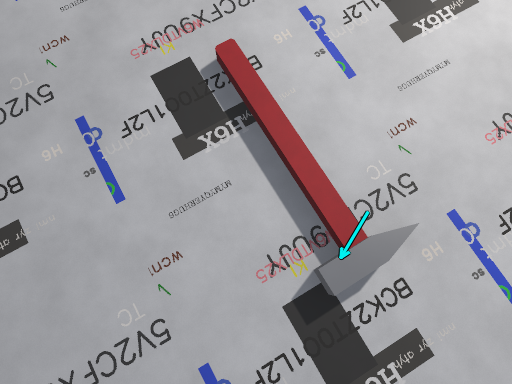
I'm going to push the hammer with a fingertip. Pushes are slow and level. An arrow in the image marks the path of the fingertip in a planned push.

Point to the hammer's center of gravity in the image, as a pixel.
(349, 240)
